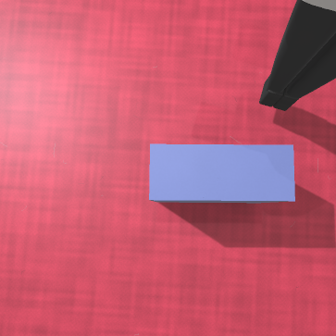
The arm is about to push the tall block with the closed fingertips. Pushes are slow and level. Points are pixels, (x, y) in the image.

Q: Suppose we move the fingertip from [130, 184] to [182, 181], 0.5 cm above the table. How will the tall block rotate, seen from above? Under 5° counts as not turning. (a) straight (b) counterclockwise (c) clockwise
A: a
